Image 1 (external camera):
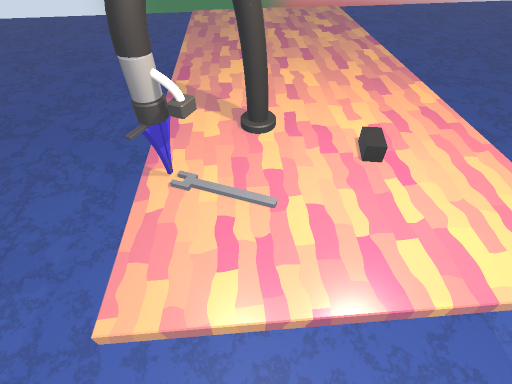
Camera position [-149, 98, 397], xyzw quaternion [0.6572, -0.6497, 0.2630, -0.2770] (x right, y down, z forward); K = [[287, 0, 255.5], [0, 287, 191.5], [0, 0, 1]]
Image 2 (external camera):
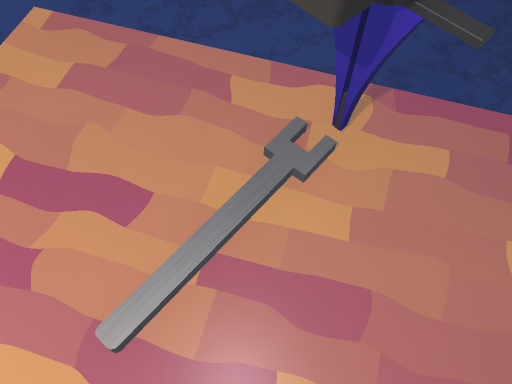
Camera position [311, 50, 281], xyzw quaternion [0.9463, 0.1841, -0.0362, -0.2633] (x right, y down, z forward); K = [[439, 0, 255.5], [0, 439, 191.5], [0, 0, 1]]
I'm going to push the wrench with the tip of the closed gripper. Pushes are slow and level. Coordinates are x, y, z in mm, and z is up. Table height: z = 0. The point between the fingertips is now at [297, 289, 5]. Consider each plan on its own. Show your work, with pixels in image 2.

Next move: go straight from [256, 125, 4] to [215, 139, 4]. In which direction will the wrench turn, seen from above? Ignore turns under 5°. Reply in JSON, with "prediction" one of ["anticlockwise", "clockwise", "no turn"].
Center of mass: [234, 214]
Path: [208, 292] to [160, 250]
Looking along the push, its line passes 53 mm left of the center of mass.
Pushing on the left turns it clockwise.
Answer: {"prediction": "clockwise"}

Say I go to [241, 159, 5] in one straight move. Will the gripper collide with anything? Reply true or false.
Path of the gripper's tip: [339, 126] to [208, 237]
Height above the table: 5 mm to 5 mm
After 13 mm, a finger hits the wrench at [330, 137].
Answer: true

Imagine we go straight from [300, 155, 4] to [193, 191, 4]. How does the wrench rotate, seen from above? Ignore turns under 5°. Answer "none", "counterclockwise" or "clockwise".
Center of mass: [234, 214]
Path: [287, 275] to [168, 180]
Looking along the push, its line passes 11 mm left of the center of mass.
Pushing on the left turns it clockwise.
Answer: clockwise

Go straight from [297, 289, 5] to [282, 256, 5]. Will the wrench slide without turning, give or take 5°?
Center of mass: [234, 214]
Path: [339, 126] to [309, 151]
The line of the push goes through the center of mass.
That leaves almost no lever to turn it.
Answer: Yes.

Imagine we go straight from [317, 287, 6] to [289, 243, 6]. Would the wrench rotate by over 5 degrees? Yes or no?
Center of mass: [234, 214]
Path: [363, 135] to [313, 166]
Looking along the push, its line passes 1 mm left of the center of mass.
That leaves almost no lever to turn it.
Answer: No

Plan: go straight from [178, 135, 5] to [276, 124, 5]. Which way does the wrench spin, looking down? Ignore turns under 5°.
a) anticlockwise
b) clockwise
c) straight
Center of mass: [234, 214]
Path: [110, 236] to [236, 303]
Looking along the push, its line passes 56 mm right of the center of mass.
Pushing on the right turns it counterclockwise.
Answer: a

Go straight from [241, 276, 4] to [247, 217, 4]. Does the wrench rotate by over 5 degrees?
Center of mass: [234, 214]
Path: [268, 117] to [248, 176]
Looking along the push, its line passes 1 mm left of the center of mass.
That leaves almost no lever to turn it.
Answer: No.

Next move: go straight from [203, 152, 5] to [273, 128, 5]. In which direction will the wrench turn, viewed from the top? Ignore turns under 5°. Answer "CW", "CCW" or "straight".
Center of mass: [234, 214]
Path: [154, 228] to [234, 296]
Looking along the push, its line passes 45 mm right of the center of mass.
Pushing on the right turns it counterclockwise.
Answer: CCW
